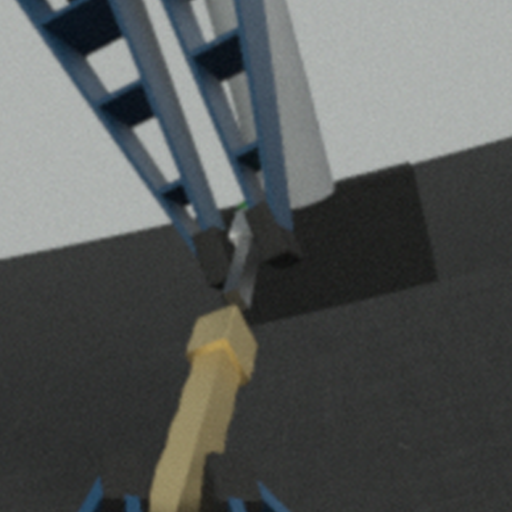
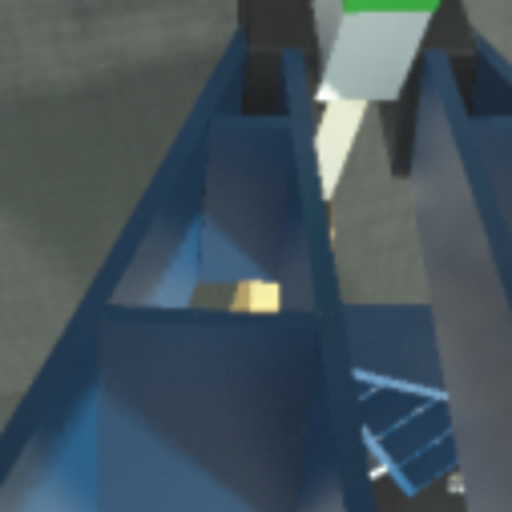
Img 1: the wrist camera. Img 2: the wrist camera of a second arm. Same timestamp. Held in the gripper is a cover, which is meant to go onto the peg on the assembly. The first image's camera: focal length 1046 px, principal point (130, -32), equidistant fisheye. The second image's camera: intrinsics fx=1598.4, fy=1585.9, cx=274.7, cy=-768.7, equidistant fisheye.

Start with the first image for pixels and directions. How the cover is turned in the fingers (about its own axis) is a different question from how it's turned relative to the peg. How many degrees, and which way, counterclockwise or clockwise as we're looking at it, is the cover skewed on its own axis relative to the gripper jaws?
32 degrees counterclockwise
